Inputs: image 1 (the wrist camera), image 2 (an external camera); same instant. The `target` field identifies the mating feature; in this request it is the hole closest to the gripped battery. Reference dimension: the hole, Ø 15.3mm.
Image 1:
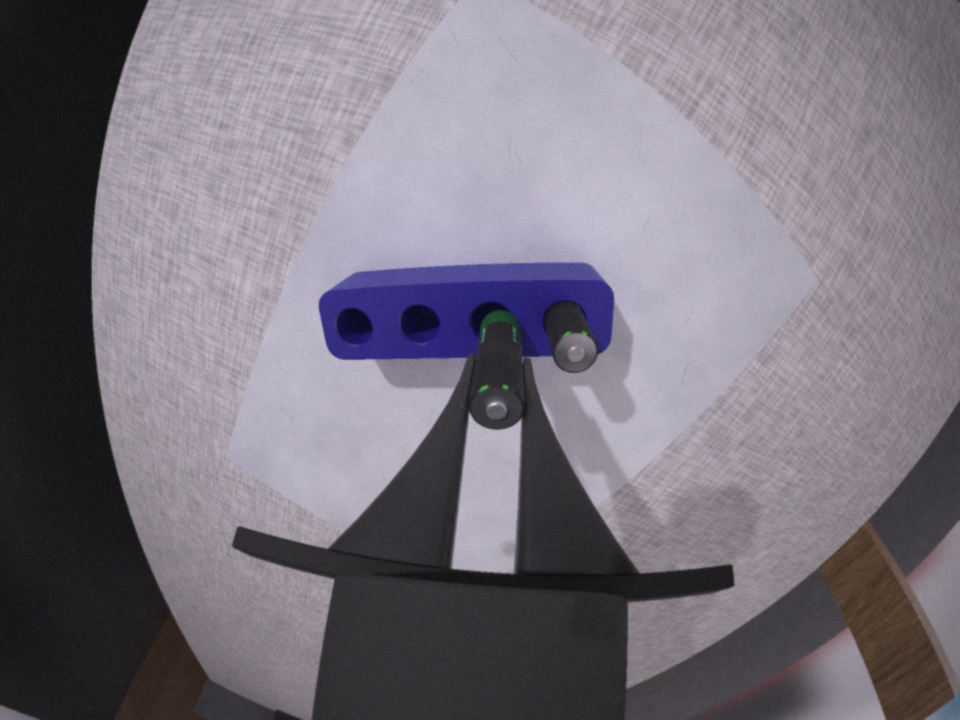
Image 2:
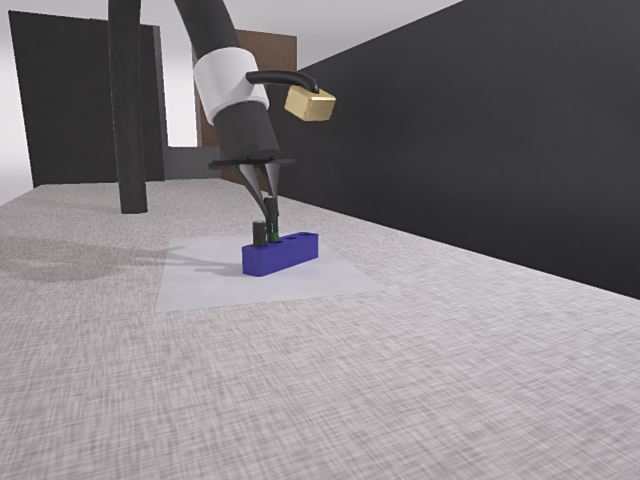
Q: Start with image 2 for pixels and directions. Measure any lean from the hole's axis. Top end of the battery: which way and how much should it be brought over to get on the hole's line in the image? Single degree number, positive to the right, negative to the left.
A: 2.1°
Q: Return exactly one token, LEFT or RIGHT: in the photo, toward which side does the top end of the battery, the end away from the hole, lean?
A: LEFT
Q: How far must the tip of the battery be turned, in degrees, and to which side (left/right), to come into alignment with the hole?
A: 2.1 degrees, left
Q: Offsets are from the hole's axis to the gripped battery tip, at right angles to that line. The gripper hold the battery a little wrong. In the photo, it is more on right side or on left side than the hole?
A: Left side
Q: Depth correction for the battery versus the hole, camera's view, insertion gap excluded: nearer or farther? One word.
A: farther
